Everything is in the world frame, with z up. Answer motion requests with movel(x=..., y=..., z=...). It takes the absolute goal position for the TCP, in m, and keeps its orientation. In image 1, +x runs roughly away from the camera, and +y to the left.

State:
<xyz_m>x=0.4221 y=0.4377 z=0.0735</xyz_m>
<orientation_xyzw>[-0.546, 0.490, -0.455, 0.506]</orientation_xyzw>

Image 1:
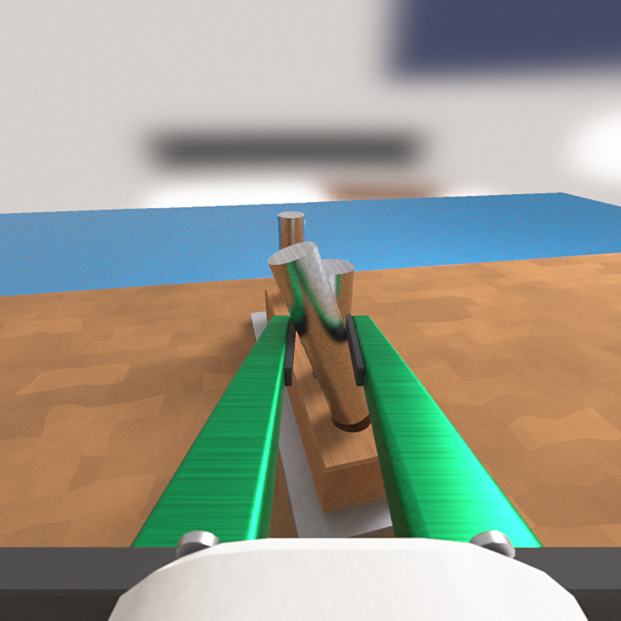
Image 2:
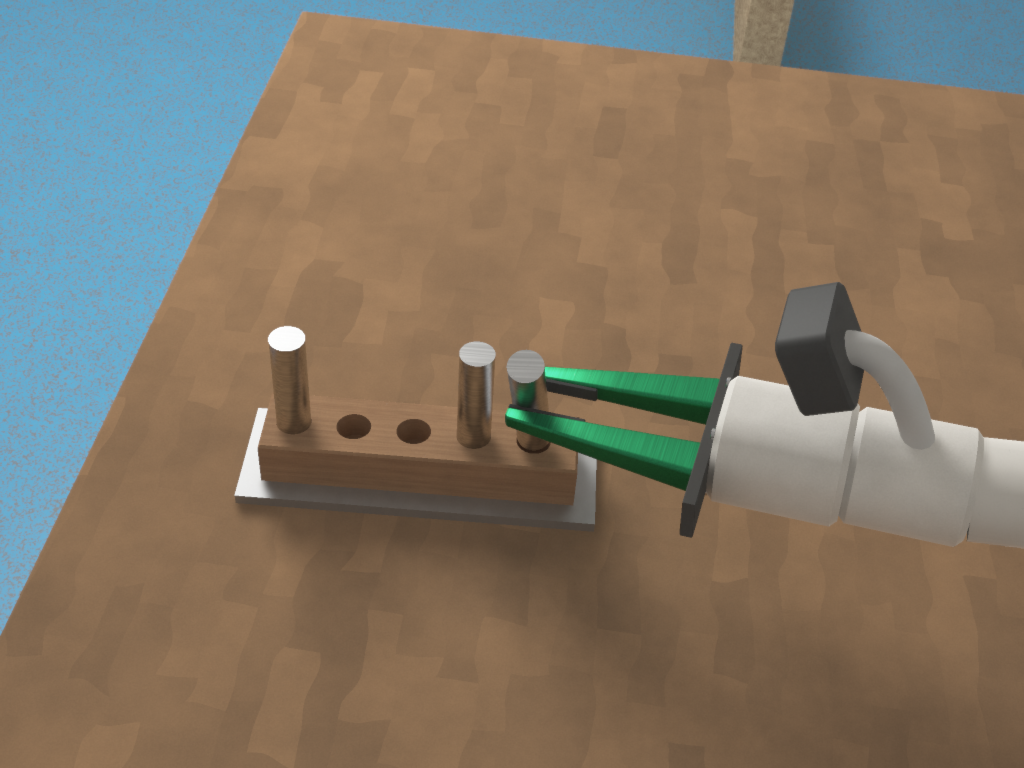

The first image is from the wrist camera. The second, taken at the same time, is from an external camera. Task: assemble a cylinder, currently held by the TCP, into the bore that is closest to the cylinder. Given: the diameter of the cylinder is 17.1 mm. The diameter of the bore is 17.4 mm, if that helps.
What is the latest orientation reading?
[-0.546, 0.490, -0.455, 0.506]
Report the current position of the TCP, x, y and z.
x=0.4221 y=0.4377 z=0.0735
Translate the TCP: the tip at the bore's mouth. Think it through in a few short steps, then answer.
Now at x=0.4221 y=0.4377 z=0.0735
Move by x=-0.0001 y=0.0000 z=-0.0045
x: 0.4221 - 0.0001 = 0.4220
y: 0.4377 + 0.0000 = 0.4377
z: 0.0735 - 0.0045 = 0.0690
Answer: movel(x=0.4220, y=0.4377, z=0.0690)
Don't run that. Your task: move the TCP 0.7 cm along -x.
movel(x=0.4151, y=0.4377, z=0.0735)
